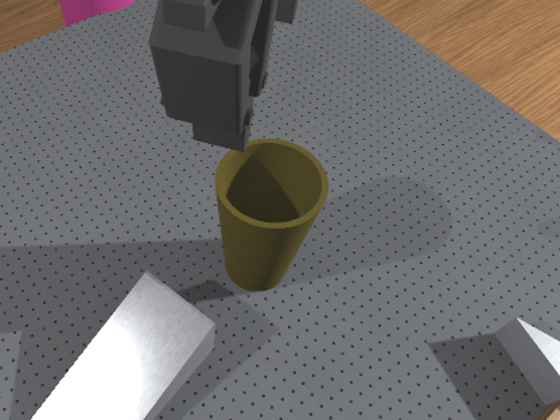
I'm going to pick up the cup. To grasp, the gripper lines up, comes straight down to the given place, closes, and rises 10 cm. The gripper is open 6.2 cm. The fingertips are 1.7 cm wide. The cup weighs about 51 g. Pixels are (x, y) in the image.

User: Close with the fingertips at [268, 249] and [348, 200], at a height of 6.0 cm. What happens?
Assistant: A finger hits the cup on the way in.
